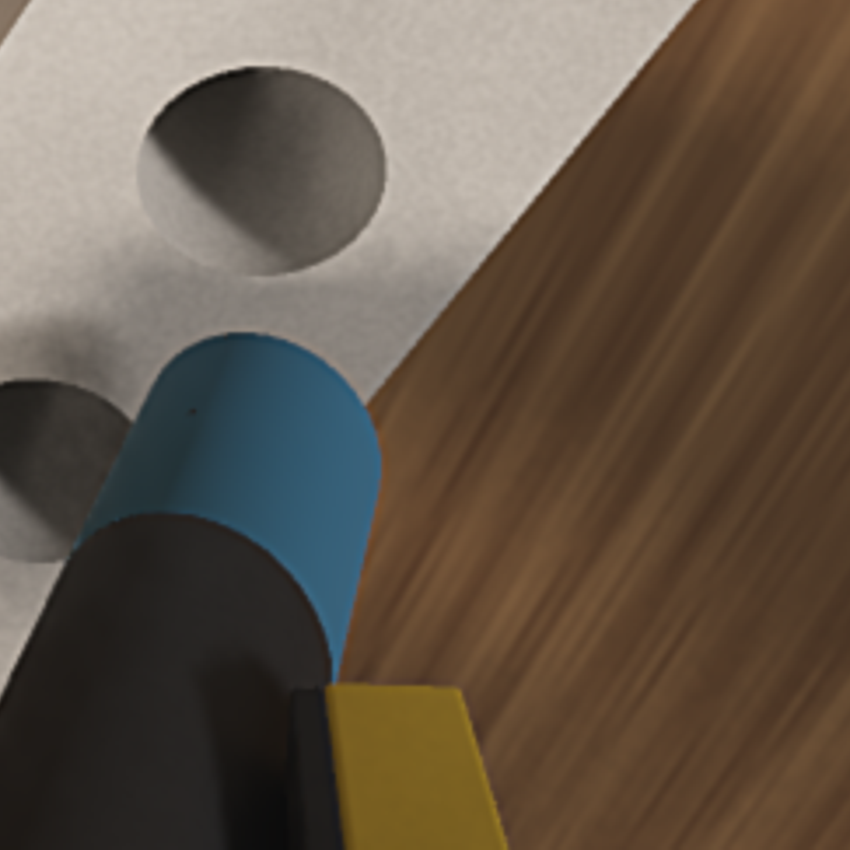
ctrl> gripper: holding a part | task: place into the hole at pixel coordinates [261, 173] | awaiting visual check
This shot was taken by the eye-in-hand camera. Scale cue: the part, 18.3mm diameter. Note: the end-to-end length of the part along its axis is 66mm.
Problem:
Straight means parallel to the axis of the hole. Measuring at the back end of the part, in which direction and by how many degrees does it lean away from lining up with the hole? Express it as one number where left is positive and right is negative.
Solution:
+13°
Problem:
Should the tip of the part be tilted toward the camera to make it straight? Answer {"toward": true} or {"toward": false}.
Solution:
{"toward": true}
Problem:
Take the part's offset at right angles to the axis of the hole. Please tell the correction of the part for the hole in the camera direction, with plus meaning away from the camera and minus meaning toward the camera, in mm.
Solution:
-16.6 mm
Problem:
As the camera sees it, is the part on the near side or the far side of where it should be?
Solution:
the far side
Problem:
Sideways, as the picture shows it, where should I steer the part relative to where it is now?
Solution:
Further right
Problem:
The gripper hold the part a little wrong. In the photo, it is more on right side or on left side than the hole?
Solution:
Left side
